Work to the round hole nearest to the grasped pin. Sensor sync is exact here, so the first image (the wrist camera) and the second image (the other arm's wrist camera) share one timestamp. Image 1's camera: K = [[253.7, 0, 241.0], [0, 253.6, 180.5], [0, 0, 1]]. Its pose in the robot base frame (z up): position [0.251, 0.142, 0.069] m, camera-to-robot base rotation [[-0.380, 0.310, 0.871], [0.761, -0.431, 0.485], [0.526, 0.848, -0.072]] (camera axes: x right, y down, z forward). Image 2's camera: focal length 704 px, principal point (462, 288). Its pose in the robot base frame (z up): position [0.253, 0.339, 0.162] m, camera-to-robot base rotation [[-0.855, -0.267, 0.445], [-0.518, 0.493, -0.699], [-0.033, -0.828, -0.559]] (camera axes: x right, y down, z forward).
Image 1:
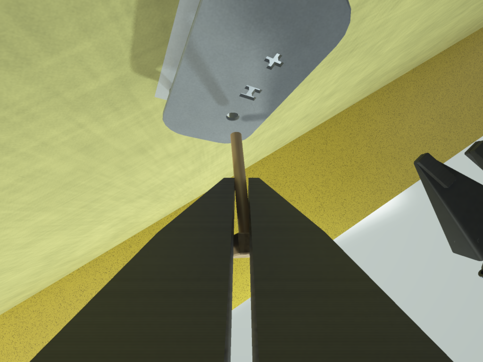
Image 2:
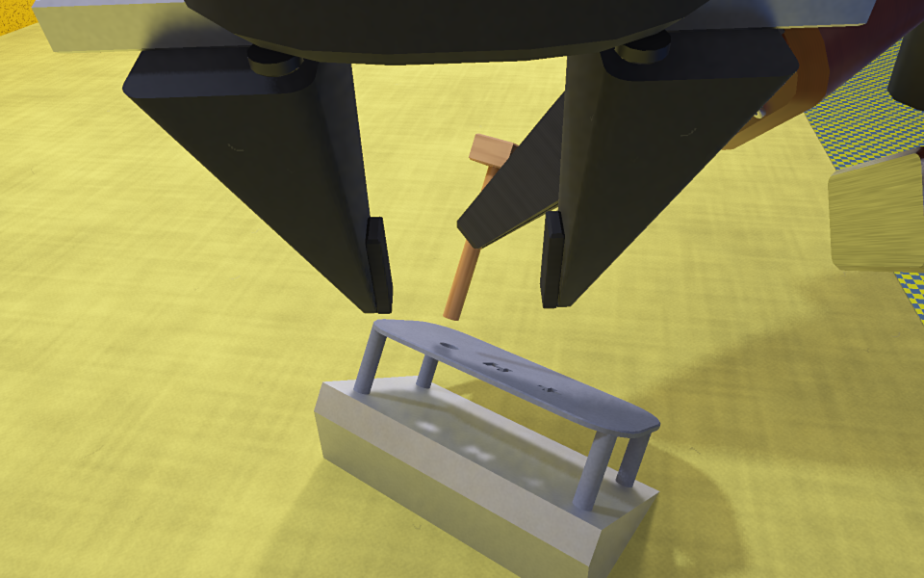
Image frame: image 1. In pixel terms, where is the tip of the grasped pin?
(235, 134)
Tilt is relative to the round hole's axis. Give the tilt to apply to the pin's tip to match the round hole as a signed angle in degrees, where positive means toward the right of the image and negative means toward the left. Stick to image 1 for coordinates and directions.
+3°
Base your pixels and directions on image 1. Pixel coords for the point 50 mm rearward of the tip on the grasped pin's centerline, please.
(246, 251)
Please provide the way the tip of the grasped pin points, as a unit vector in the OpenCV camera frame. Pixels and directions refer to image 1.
[-0.09, -0.93, 0.37]
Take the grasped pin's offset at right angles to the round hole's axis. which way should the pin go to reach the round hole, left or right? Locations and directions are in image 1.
left
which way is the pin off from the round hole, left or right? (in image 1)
right
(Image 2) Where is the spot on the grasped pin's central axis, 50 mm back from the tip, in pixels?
(503, 147)
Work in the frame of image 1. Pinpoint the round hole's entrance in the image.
(232, 116)
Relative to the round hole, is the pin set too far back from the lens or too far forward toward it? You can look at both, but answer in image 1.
Too far back from the lens, 2 mm.
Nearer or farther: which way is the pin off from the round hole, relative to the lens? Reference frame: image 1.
Farther
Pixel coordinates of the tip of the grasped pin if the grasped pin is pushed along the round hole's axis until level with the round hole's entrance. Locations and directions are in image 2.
(442, 344)
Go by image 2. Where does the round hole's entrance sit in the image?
(449, 346)
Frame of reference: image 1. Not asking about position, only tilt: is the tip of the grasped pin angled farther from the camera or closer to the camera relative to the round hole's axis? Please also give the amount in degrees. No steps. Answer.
0°
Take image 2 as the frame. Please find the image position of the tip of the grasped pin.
(450, 317)
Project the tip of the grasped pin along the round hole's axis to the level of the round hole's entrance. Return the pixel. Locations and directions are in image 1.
(235, 119)
